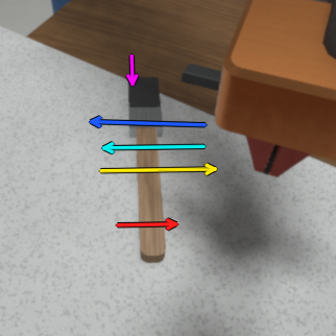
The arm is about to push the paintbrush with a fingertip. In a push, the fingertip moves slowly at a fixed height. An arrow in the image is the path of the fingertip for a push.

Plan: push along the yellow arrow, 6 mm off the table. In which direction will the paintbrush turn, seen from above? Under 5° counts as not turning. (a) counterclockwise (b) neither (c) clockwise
a
